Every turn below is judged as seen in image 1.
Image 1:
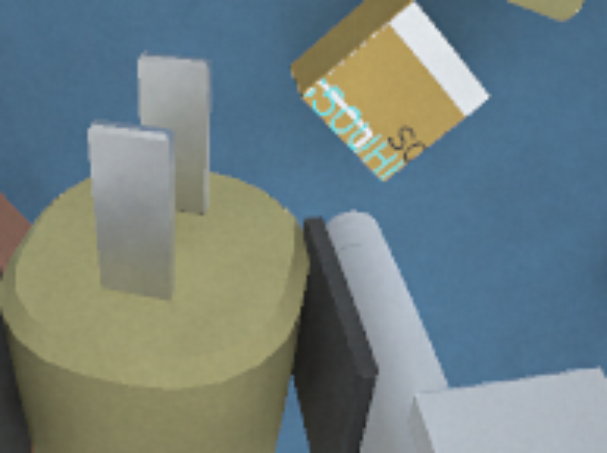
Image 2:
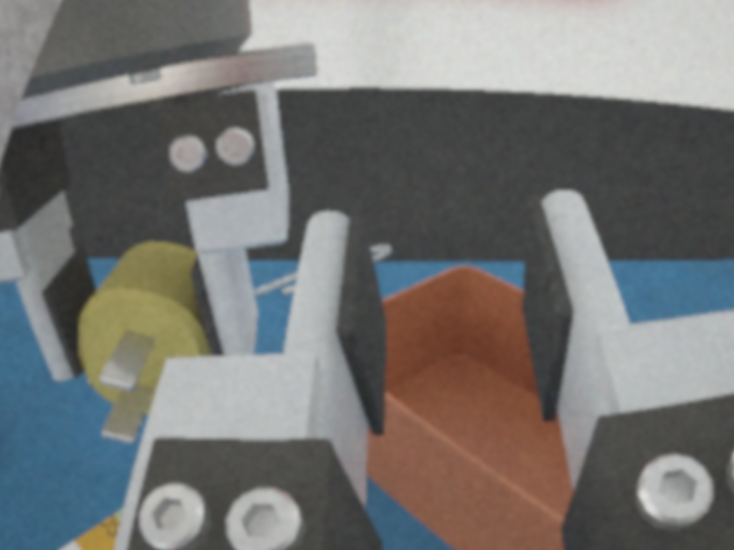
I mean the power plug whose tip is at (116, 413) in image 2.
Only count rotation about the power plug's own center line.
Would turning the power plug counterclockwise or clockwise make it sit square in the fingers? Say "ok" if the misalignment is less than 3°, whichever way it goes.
counterclockwise
